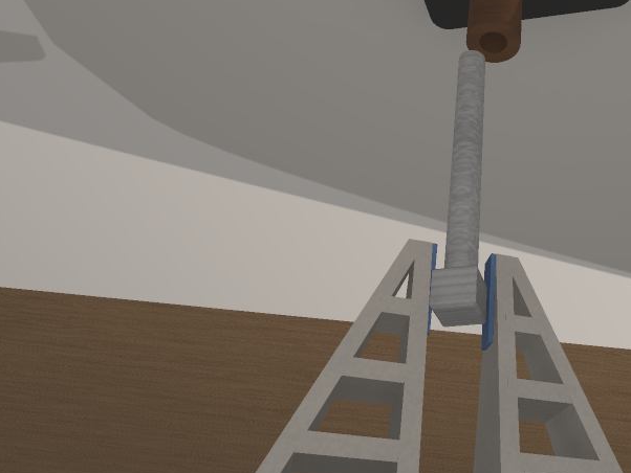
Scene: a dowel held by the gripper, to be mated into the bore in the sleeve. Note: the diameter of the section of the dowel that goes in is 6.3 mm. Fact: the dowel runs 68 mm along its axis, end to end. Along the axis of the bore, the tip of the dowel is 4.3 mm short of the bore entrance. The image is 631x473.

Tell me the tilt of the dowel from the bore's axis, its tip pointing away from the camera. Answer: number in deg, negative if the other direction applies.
4
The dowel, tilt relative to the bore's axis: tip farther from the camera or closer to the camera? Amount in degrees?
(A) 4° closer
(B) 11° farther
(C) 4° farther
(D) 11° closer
C
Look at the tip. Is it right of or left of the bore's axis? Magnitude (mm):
4.7 mm left
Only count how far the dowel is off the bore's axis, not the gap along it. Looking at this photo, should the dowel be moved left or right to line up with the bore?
It should be moved right.
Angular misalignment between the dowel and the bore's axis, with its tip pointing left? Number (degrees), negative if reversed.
1
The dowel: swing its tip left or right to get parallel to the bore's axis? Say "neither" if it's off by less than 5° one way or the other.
neither
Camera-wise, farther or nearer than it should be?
Farther
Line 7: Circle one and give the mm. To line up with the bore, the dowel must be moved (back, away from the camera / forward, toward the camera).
Forward, toward the camera, 1.3 mm
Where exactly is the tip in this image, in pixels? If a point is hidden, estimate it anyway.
(472,58)
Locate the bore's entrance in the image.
(493,42)
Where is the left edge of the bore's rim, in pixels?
(479,41)
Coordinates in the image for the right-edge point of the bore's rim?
(507,43)
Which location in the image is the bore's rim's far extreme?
(492,53)
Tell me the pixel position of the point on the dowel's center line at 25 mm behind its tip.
(468,136)
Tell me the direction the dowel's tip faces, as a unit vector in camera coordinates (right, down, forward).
[0.03, -0.83, 0.56]
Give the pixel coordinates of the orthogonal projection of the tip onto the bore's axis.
(492,55)
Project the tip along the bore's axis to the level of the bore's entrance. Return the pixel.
(473,45)
